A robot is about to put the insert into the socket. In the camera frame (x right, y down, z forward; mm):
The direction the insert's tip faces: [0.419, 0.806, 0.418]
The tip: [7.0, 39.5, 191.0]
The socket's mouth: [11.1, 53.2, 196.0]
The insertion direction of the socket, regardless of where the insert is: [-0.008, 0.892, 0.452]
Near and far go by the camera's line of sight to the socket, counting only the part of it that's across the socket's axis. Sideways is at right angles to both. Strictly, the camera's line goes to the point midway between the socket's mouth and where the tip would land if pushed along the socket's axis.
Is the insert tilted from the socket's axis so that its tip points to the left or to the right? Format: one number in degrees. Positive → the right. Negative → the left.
25

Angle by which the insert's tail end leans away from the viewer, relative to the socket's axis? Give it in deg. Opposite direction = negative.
-2

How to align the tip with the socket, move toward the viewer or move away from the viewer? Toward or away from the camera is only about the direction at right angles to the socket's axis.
Toward

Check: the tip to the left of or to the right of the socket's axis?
Left
